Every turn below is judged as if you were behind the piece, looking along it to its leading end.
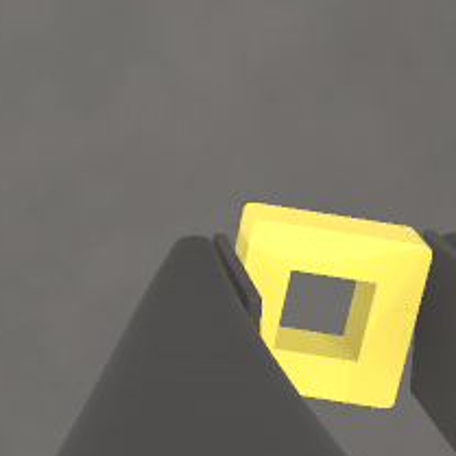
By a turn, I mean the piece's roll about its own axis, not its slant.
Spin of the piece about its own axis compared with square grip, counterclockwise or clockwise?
Clockwise
